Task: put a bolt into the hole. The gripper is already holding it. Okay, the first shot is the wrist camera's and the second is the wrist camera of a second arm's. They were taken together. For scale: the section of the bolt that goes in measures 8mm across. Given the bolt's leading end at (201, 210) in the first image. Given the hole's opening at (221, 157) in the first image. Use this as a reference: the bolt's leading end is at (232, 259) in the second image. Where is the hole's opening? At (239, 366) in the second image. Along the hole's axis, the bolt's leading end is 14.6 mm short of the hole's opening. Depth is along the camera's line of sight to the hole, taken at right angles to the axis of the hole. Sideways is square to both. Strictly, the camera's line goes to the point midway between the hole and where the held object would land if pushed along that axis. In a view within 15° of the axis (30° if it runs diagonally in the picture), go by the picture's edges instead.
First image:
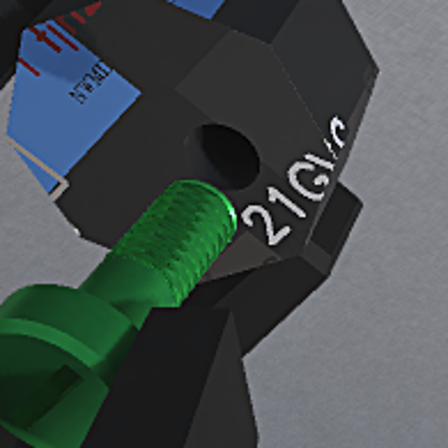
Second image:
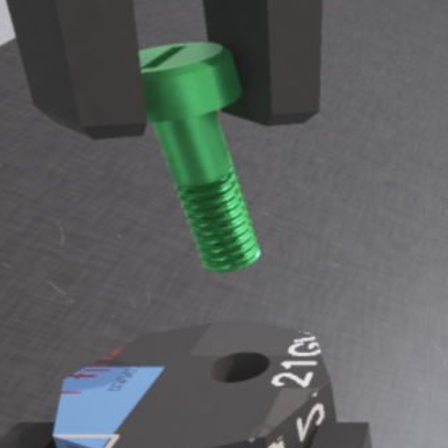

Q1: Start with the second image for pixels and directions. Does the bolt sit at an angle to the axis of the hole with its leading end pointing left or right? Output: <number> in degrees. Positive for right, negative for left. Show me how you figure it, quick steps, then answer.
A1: Leading end at (232, 259)
20 mm back along its center line: (185, 118)
If it were straight, that would be at (203, 114)
The difference has a component of 18.8 px left
At about 8.46 px/mm, that's 18.8 / 8.46 = 2.2 mm
Its back end leans asin(2.2 / 20) = 6° that way, so its leading end points right
Answer: 6
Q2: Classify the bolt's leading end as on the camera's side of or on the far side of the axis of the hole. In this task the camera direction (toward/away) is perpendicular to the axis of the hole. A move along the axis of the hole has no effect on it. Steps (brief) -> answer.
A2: The second image: leading end at (232, 259), hole at (239, 366)
The first image: leading end at (201, 210), hole at (221, 157)
Let g be the gap along the axis, d the offset away from the second image's camera, and s the offset to the right in the second image
s ≈ 2.1 mm
In the second image it looks 14.9 mm out along the axis: 0.87 g + 0.48 d = 14.9
In the first image it looks 5.4 mm out along the axis: 0.63 g - 0.76 d - 0.17 s = 5.4
Solving: g = 14.6 mm, d = 4.5 mm
Answer: far side
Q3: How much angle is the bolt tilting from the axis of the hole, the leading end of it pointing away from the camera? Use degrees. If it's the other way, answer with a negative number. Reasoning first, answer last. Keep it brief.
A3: Leading end at (232, 259)
20 mm back along its center line: (185, 118)
If it were straight, that would be at (203, 114)
The difference has a component of 1.8 px towards the camera
At about 1.71 px/mm, that's 1.8 / 1.71 = 1.1 mm
Its back end leans asin(1.1 / 20) = 3° that way, so its leading end points away from the camera
Answer: 3
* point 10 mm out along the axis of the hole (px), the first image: (188, 209)
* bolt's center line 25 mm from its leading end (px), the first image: (61, 378)
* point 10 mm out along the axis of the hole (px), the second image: (225, 304)
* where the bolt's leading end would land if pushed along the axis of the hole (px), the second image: (250, 349)
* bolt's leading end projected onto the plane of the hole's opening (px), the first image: (249, 133)
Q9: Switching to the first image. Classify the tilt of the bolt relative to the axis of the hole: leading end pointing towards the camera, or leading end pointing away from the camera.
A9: towards
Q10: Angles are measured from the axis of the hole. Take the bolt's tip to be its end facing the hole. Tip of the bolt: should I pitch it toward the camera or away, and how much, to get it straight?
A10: Away, 4°
